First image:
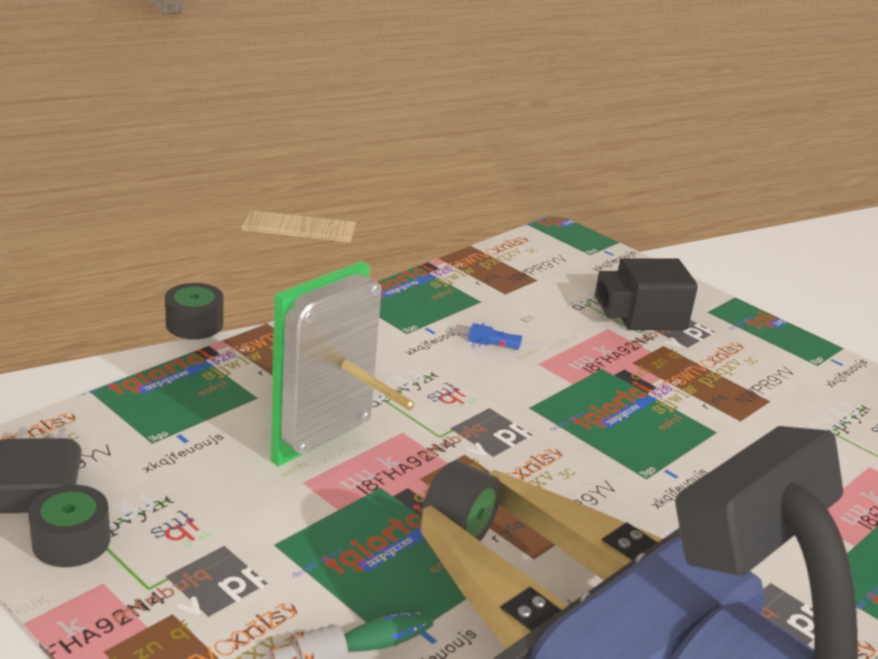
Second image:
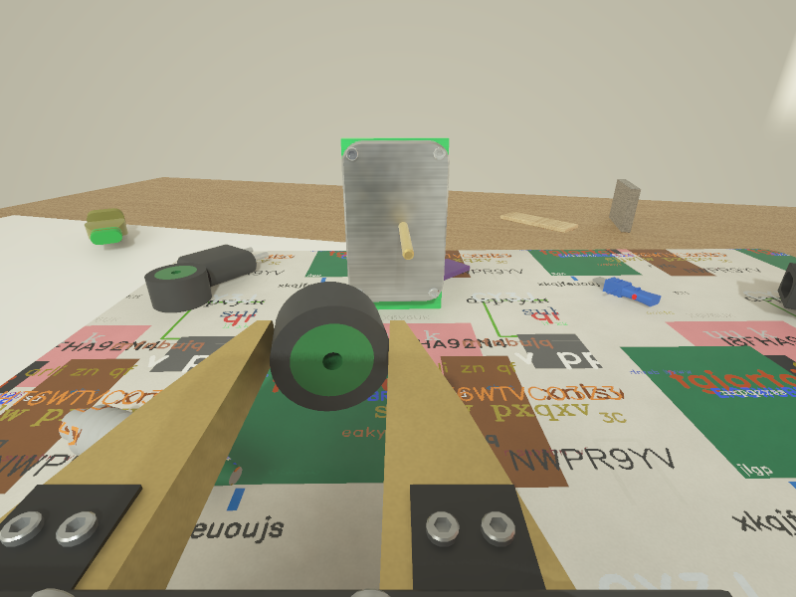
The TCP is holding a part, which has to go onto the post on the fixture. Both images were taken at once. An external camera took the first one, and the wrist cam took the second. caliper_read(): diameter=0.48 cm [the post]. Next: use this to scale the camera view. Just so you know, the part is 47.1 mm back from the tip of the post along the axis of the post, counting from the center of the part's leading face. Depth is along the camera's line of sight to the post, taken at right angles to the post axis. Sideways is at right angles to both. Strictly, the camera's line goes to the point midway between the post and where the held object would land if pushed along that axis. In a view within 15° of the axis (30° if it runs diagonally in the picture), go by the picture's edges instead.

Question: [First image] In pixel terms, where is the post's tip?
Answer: (412, 406)

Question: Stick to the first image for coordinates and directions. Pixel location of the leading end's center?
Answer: (442, 496)

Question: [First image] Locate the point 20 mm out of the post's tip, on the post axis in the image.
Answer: (443, 426)

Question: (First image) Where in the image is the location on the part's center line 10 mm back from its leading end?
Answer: (461, 504)

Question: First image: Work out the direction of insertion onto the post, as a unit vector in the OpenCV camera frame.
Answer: [-0.72, -0.41, 0.56]

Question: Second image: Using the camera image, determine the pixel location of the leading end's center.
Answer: (329, 329)

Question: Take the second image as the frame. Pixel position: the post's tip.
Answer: (408, 255)

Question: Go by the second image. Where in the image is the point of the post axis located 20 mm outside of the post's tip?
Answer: (411, 272)

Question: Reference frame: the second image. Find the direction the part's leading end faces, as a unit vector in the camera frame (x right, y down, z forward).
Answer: [-0.21, -0.38, 0.90]

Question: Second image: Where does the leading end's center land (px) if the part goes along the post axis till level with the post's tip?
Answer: (342, 275)

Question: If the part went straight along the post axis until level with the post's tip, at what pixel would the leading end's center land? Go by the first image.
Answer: (366, 445)

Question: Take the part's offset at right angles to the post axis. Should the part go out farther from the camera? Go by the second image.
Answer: No

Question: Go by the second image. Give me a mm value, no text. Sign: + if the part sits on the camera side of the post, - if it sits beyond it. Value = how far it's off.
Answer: -10.6

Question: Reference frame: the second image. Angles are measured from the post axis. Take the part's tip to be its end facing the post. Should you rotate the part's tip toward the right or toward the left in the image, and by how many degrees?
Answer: Toward the right, 9.6°

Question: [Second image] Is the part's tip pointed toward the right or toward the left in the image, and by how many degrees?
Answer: Toward the left, 9.6°

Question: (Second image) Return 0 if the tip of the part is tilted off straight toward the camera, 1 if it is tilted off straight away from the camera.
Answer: 1

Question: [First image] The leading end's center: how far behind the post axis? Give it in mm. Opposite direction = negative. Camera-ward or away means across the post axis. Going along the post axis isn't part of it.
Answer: -14.2

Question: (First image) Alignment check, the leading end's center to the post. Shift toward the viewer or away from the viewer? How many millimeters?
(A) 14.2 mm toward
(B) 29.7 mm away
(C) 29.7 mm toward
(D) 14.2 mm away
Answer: D
